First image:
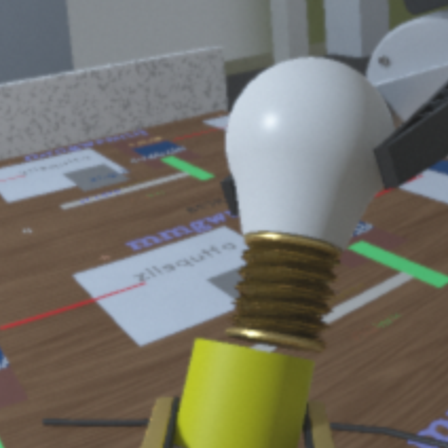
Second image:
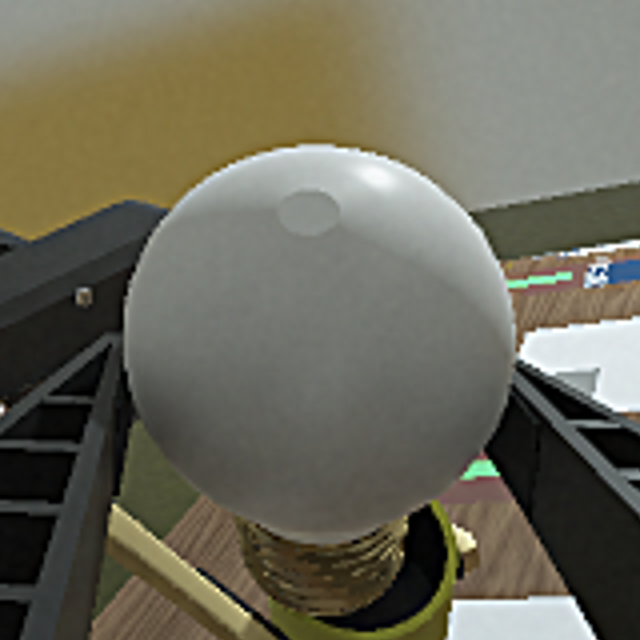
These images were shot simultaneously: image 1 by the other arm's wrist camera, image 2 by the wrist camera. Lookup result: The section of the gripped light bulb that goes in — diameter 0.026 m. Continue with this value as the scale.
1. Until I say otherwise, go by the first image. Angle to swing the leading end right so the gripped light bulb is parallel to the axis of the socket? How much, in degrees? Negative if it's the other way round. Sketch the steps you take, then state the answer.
Leading end at (274, 344)
50 mm back along its center line: (308, 158)
If it were straight, that would be at (309, 157)
The difference has a component of 1.8 px left
At about 3.74 px/mm, that's 1.8 / 3.74 = 0.5 mm
Its back end leans asin(0.5 / 50) = 1° that way, so its leading end points right
=> -1

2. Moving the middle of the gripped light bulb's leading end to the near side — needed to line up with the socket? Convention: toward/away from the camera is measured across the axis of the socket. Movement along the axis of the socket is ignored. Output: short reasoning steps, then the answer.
The first image: leading end at (274, 344), socket at (255, 351)
The second image: leading end at (321, 539), socket at (357, 546)
Let g be the gap along the axis, d the offset away from the first image's camera, and s the offset to the right in the first image
s ≈ 4.4 mm
In the first image it looks 2.5 mm out along the axis: 1.0 g - 0.03 d = 2.5
In the second image it looks 0.8 mm out along the axis: 0.42 g - 0.7 d - 0.57 s = 0.8
Solving: g = 2.4 mm, d = -3.3 mm
=> no

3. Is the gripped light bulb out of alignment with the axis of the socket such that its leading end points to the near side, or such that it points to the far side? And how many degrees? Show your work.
Leading end at (274, 344)
50 mm back along its center line: (308, 158)
If it were straight, that would be at (309, 157)
The difference has a component of 0.7 px to the far side
At about 1.24 px/mm, that's 0.7 / 1.24 = 0.6 mm
Its back end leans asin(0.6 / 50) = 1° that way, so its leading end points to the near side
=> near side, 1°
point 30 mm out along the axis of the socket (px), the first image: (278, 238)
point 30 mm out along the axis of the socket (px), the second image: (355, 449)
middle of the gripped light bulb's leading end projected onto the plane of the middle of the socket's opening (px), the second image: (321, 546)
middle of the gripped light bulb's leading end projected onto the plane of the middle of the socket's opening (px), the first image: (272, 353)

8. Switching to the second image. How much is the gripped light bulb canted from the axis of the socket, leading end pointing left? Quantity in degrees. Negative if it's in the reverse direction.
1

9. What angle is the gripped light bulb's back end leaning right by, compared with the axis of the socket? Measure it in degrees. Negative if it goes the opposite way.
1
